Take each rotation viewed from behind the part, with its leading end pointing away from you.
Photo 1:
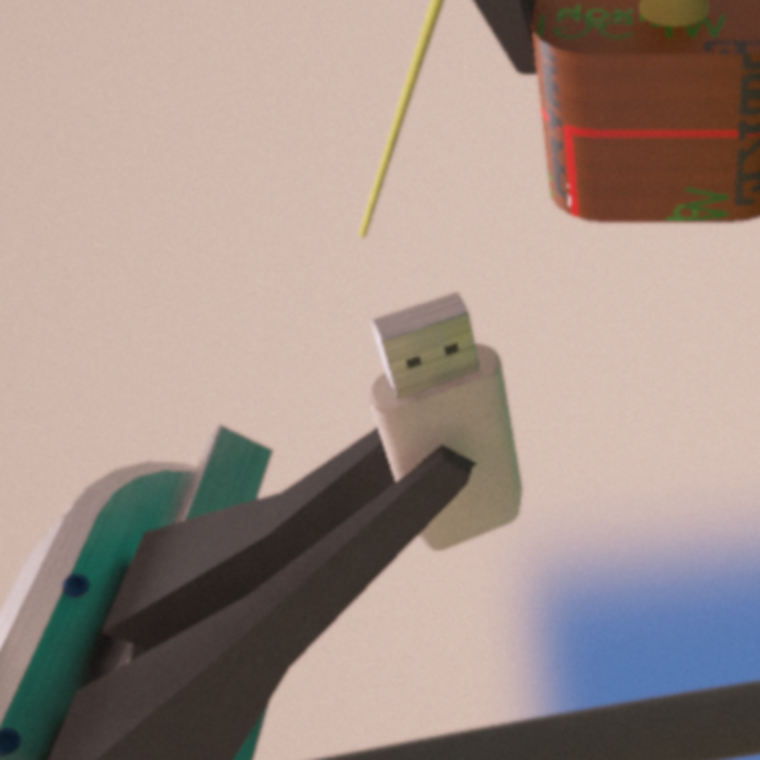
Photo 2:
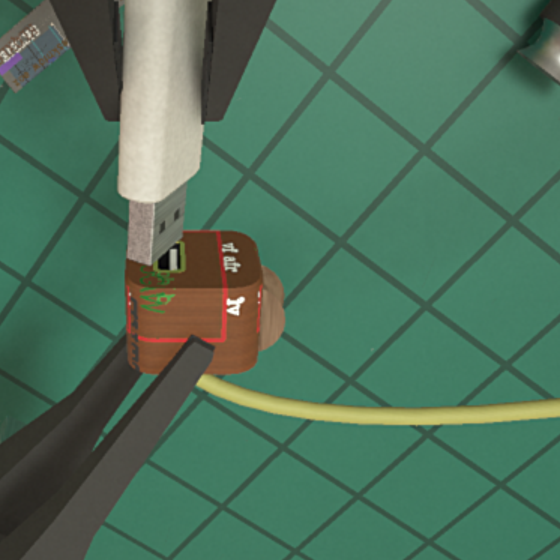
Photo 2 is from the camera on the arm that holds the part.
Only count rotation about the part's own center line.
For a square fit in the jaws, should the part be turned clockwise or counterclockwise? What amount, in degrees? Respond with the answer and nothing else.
27° counterclockwise
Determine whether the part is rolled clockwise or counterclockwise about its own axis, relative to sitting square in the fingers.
clockwise
